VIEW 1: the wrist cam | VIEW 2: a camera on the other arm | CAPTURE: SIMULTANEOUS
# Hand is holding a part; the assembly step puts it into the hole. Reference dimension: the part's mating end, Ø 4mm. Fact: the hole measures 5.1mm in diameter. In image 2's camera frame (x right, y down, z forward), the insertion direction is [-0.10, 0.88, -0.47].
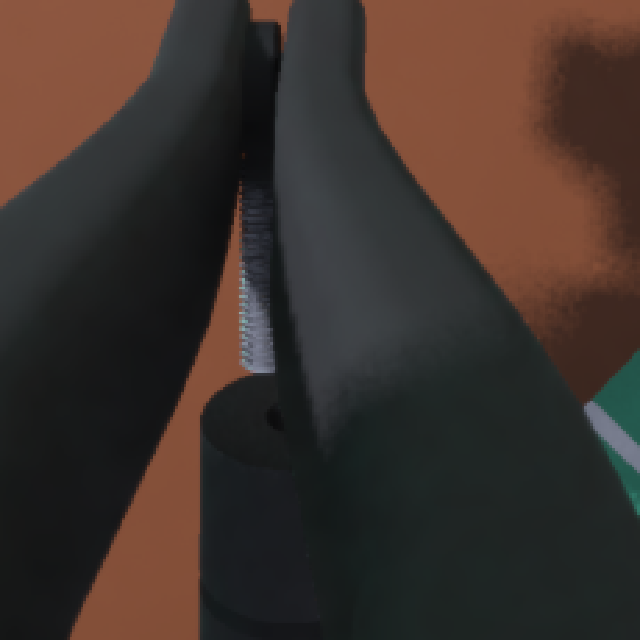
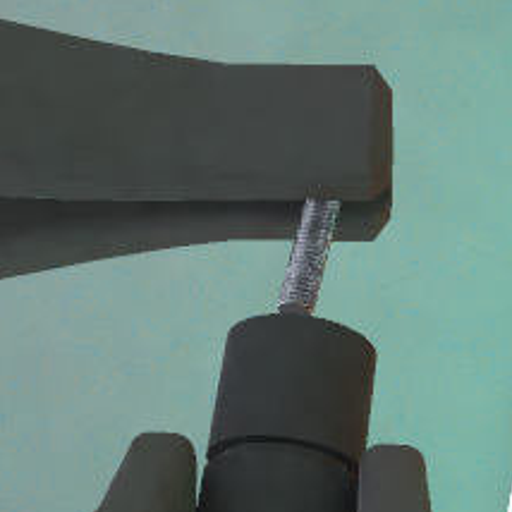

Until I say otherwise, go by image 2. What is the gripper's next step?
Swing the part's tail end 5.2 degrees left, pivoting on its tip. Shift the part 1.3 mm right and 2.7 mm towards the camera. Then slide it straight in.
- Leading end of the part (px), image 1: (266, 362)
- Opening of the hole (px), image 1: (297, 416)
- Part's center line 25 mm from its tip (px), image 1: (263, 47)
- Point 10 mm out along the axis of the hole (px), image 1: (299, 298)
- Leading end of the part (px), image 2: (294, 311)
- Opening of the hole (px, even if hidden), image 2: (301, 349)
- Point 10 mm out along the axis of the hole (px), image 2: (314, 263)
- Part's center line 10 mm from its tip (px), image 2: (315, 232)
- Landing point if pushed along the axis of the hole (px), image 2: (287, 358)
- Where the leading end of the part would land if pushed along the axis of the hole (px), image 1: (264, 427)

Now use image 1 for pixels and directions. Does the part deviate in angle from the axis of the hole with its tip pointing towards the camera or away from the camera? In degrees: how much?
Towards, 5.1 degrees
